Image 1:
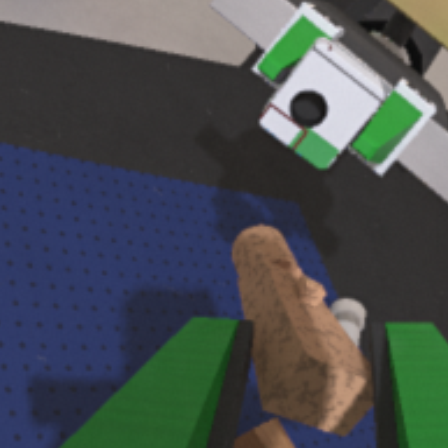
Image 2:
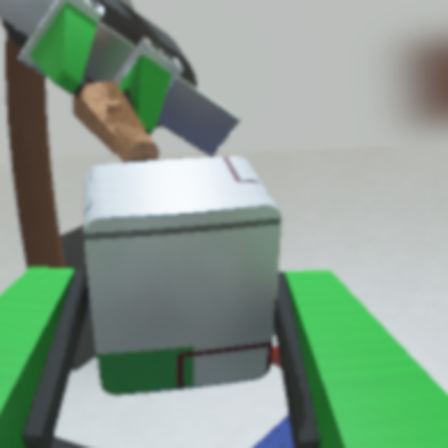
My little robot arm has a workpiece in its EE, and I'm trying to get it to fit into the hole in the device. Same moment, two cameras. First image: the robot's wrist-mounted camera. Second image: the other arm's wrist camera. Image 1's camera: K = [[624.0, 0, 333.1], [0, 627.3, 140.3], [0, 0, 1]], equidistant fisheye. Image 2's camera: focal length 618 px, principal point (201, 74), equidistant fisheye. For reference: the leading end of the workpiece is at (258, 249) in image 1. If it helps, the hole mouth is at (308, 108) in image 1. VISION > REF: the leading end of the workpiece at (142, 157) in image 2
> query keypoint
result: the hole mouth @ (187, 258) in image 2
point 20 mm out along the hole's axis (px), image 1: (304, 128)
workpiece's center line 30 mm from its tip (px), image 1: (306, 354)
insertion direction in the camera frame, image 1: [0.01, -0.28, 0.96]
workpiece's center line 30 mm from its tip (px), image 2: (103, 109)
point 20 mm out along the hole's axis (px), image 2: (170, 201)
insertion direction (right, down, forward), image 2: [0.18, 0.25, -0.95]
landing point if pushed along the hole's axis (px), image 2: (181, 314)
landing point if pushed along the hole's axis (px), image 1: (288, 140)
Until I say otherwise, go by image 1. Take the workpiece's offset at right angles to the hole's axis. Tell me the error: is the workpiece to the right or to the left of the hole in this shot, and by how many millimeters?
To the left, 3.2 millimeters
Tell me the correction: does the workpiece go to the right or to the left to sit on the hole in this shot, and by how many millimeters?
To the right, 3.2 millimeters
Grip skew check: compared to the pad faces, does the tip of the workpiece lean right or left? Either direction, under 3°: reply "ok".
left
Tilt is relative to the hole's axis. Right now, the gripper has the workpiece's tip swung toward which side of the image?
Left
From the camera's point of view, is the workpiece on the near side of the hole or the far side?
The far side.
